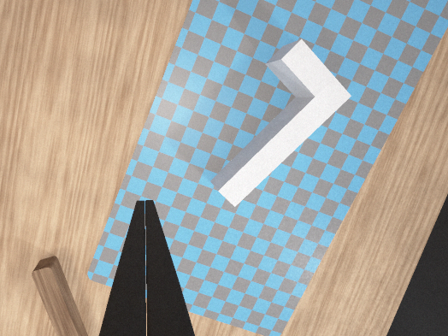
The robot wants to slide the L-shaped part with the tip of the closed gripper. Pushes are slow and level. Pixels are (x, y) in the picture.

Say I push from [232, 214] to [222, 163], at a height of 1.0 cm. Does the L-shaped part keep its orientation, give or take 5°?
No.

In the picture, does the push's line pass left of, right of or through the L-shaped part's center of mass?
Left of it

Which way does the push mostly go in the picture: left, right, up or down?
up
